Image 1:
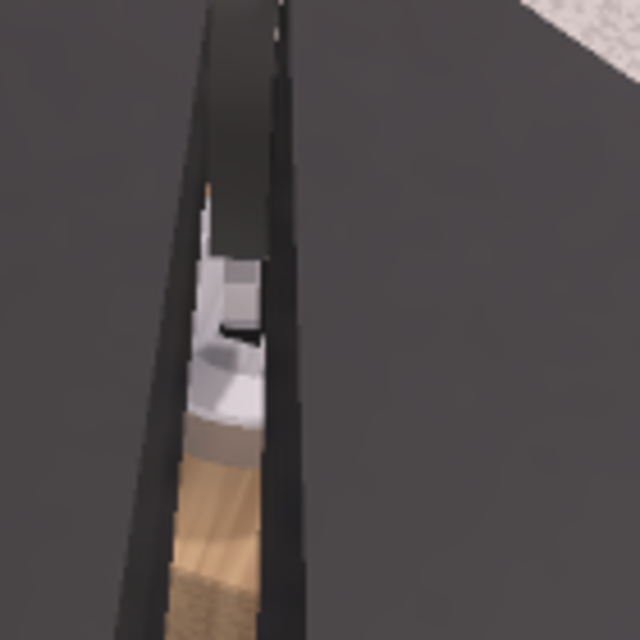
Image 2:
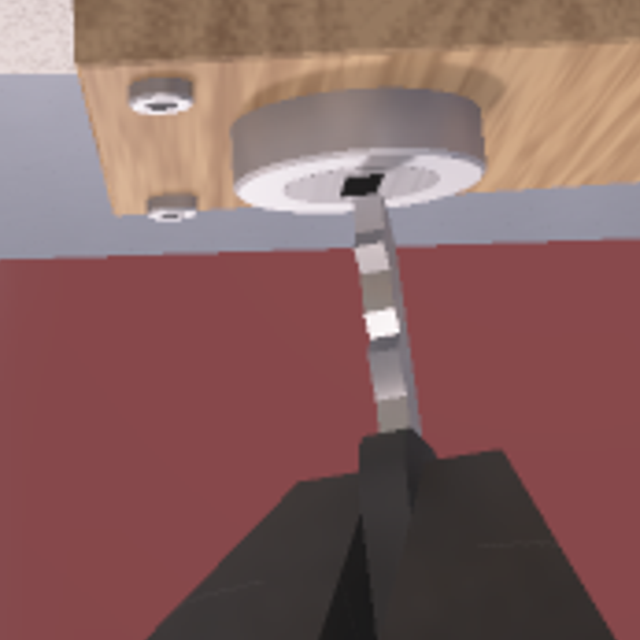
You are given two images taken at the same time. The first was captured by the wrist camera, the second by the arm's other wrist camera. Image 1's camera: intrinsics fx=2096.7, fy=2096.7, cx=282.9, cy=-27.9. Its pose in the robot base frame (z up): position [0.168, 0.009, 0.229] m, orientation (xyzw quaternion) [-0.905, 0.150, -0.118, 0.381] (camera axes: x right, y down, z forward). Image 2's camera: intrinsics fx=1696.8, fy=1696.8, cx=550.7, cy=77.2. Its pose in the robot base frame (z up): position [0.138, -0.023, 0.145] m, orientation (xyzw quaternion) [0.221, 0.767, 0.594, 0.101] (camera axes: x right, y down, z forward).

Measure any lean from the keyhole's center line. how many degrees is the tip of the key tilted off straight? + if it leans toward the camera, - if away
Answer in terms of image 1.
-6°
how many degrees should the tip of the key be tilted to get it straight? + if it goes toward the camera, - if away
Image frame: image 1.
+6°
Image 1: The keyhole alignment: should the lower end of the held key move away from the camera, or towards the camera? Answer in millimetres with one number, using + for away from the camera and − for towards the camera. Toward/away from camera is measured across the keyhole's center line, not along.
3
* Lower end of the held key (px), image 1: [241, 315]
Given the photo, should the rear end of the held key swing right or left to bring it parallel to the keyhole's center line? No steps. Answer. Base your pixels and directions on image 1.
Right
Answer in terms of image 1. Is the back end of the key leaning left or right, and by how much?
Left, 4°
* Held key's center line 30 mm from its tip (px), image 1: [247, 29]
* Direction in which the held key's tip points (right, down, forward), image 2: [-0.17, -0.92, 0.37]
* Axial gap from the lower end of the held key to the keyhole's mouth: 2 mm
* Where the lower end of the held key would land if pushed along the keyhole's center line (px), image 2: [366, 176]
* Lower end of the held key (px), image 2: [368, 199]
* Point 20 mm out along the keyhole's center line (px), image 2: [381, 440]
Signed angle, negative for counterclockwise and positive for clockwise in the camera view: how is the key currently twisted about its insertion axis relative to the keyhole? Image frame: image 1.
-15°
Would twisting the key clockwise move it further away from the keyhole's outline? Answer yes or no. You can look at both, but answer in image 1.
No
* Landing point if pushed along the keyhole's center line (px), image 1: [239, 332]
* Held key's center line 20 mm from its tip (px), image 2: [403, 456]
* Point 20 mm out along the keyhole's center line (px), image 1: [282, 102]
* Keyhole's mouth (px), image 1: [254, 301]
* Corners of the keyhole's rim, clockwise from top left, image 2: [345, 175], [384, 173], [376, 194], [339, 196]
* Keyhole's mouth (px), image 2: [361, 185]
